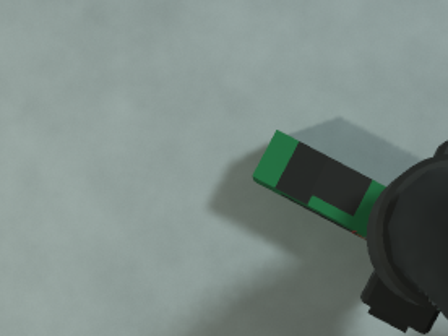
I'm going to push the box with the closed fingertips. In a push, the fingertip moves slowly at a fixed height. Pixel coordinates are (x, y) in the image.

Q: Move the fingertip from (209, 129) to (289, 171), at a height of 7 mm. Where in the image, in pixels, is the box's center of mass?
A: (326, 188)

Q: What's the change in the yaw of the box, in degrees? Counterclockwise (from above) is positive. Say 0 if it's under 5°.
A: 0
